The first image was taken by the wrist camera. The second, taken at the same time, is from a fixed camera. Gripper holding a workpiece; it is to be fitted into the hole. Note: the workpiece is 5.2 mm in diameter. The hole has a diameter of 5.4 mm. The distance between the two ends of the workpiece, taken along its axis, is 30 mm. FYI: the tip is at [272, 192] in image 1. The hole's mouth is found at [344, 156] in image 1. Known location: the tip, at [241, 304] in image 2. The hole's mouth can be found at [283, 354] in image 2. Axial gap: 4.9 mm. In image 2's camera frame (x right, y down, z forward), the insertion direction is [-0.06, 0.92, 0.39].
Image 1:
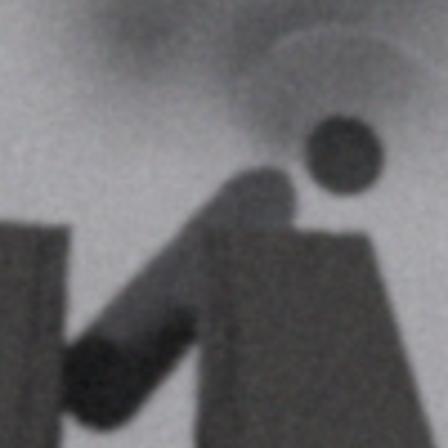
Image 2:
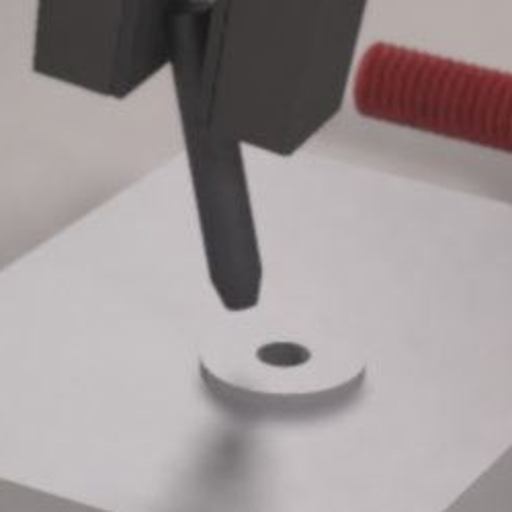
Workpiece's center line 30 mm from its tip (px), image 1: [101, 380]
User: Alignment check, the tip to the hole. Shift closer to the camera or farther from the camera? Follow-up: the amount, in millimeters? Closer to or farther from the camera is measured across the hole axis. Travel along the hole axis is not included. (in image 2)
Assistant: Closer, 0.8 mm
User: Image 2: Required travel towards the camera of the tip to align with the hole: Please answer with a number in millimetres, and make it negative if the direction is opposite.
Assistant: 0.8
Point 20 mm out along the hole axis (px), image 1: [319, 276]
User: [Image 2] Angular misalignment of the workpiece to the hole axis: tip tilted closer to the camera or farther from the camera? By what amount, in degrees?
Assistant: Closer, 5°
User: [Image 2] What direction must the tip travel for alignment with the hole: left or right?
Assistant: Right
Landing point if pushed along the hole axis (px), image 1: [280, 165]
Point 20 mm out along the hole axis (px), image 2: [290, 167]
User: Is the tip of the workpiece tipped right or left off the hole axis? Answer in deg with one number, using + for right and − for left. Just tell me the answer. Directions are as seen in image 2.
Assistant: 11
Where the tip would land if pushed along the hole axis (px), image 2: [240, 349]
